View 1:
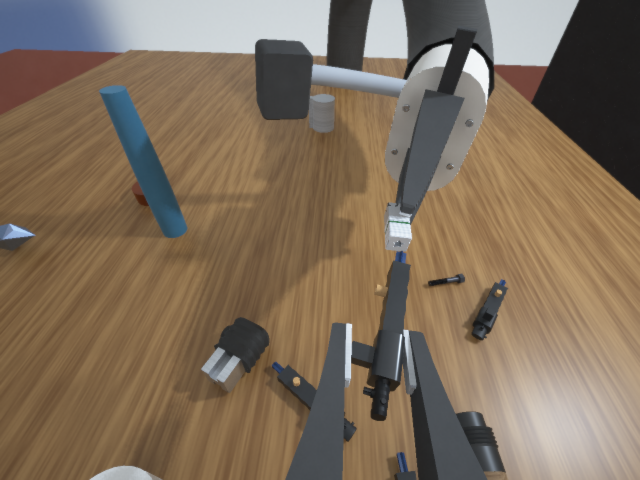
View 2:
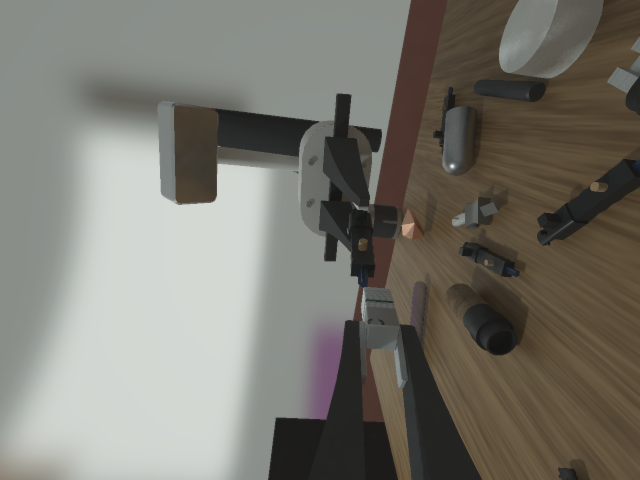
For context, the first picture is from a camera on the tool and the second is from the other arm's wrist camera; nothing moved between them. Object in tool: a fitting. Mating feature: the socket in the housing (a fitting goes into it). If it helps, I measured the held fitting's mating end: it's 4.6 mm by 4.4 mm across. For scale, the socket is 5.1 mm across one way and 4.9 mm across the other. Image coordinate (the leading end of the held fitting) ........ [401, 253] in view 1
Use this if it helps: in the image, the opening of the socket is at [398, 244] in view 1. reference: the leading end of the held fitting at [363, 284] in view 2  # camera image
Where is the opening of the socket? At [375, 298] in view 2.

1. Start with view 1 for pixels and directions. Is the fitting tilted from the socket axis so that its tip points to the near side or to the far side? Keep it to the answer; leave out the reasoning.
far side

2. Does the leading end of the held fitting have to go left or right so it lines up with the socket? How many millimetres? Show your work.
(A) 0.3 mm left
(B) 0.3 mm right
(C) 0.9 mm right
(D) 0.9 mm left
Tip at [401, 253], socket at [398, 244]
Gap along the axis ≈ 9.2 mm
Pushed straight in, it lands at [399, 238]
Its miss has a component of 1.9 px right
Scale that way ≈ 2.13 px/mm
Offset = 1.9 / 2.13 = 0.9 mm
=> D

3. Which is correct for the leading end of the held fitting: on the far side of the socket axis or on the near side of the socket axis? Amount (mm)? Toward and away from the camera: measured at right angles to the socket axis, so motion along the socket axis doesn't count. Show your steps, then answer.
View 1: tip at [401, 253], socket at [398, 244]
View 2: tip at [363, 284], socket at [375, 298]
Let g be the gap along the axis, d the offset away from view 1's camera, and s the offset to the right in view 1
s ≈ 0.9 mm
In view 1 it looks 4.2 mm out along the axis: 0.76 g + 0.64 d = 4.2
In view 2 it looks 6.6 mm out along the axis: 0.57 g - 0.44 d - 0.7 s = 6.6
Solving: g = 9.3 mm, d = -4.4 mm
=> 4.4 mm to the near side

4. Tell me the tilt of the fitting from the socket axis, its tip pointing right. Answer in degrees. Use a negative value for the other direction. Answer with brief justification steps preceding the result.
Tip at [401, 253]
50 mm back along its center line: [386, 360]
If it were straight, that would be at [410, 365]
The difference has a component of 24.4 px left
At about 2.91 px/mm, that's 24.4 / 2.91 = 8.4 mm
Its back end leans asin(8.4 / 50) = 10° that way, so its tip points right
=> 10
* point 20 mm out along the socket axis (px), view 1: [401, 278]
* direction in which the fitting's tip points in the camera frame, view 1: [0.26, -0.72, 0.64]
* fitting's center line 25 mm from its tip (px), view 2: [361, 251]
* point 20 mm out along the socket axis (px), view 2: [371, 273]
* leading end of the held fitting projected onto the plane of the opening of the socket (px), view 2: [364, 296]
